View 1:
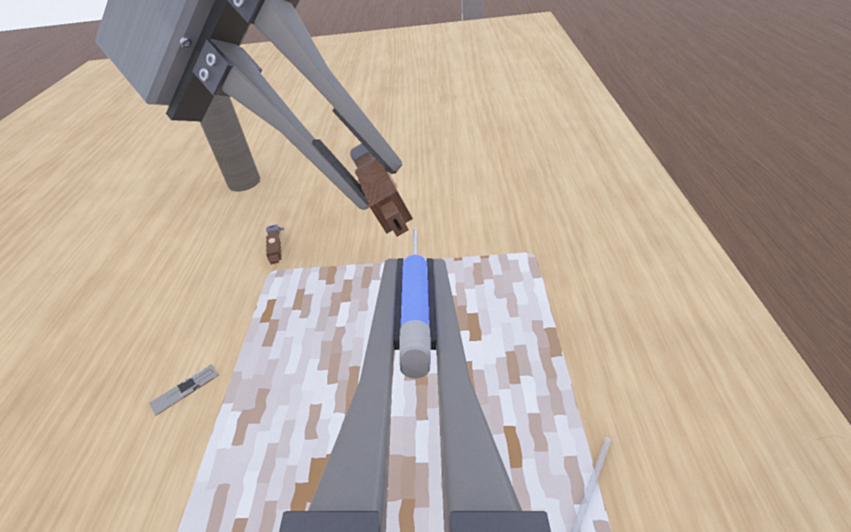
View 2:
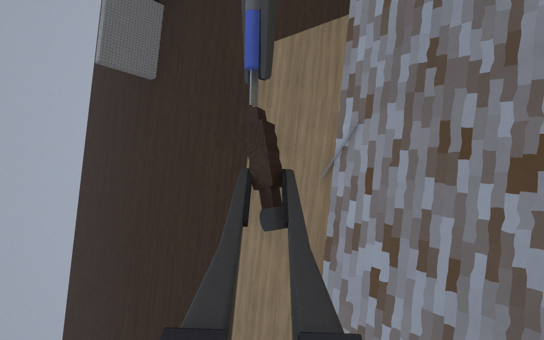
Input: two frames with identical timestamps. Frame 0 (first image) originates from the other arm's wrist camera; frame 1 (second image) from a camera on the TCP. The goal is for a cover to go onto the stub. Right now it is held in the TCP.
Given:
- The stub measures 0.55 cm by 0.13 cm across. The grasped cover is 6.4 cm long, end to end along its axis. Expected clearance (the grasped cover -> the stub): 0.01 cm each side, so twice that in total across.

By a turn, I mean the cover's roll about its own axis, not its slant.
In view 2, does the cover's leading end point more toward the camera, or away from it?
away

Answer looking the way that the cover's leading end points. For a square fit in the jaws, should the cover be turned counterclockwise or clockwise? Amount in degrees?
29° clockwise
